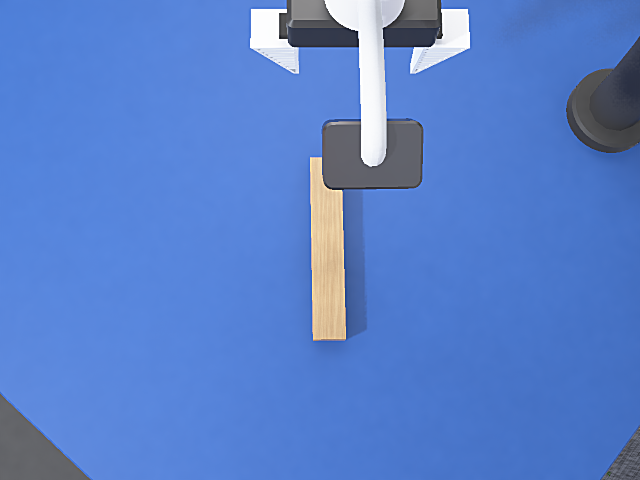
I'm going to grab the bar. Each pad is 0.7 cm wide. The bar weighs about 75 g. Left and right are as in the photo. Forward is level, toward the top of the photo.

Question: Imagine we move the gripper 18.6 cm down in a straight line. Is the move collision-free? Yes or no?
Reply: Yes
